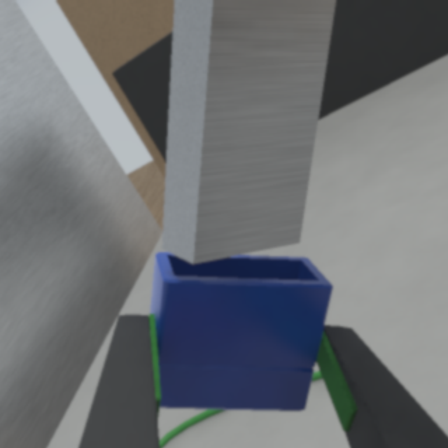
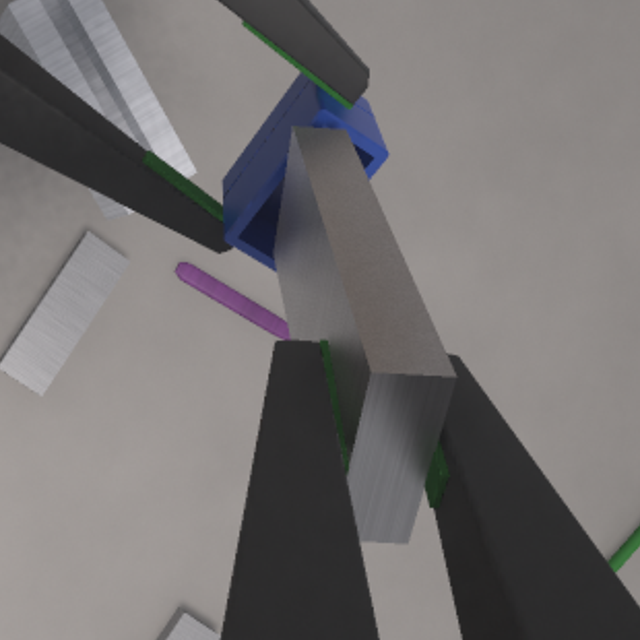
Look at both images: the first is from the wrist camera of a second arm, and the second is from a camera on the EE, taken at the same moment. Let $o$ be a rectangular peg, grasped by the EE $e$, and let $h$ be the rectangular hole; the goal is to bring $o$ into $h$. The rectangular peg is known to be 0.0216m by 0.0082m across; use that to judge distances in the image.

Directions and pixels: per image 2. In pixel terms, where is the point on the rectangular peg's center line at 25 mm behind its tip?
x=331, y=269

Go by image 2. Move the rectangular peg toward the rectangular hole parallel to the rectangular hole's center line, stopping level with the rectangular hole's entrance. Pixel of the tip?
x=306, y=183

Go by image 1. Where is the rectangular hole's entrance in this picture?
x=240, y=267

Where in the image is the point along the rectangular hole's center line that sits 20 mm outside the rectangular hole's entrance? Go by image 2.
x=315, y=258

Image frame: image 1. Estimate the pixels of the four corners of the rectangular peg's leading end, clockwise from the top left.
x=161, y=248, x=265, y=230, x=299, y=243, x=193, y=263

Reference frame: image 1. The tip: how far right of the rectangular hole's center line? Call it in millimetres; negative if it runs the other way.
-1.9

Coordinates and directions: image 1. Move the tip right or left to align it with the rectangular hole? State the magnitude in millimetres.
1.9 mm right

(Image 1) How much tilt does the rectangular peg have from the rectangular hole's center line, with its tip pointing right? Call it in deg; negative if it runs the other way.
+2

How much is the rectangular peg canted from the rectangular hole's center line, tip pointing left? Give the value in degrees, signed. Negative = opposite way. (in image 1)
-2

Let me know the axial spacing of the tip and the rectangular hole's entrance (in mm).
4.1

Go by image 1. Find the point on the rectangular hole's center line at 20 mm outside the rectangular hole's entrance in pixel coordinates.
x=260, y=142

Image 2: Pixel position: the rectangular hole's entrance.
x=304, y=198

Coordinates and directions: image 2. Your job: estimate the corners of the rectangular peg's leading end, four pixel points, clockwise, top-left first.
x=292, y=126, x=346, y=129, x=322, y=257, x=273, y=254

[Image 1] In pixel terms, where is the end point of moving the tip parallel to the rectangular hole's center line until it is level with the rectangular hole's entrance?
x=228, y=269

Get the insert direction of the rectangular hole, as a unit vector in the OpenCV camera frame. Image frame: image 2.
[0.05, -0.58, 0.81]

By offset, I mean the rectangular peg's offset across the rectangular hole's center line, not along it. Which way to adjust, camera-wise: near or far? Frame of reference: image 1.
Far.

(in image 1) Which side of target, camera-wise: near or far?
Near.

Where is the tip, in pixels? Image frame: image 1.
x=231, y=245

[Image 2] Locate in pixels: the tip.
x=308, y=194

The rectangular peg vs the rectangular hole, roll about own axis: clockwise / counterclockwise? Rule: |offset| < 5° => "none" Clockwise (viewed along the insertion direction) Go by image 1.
counterclockwise

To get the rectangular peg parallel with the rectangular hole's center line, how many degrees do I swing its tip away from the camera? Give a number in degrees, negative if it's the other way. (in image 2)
-1

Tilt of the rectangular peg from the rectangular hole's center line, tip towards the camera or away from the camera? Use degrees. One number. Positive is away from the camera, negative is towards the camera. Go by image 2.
+1
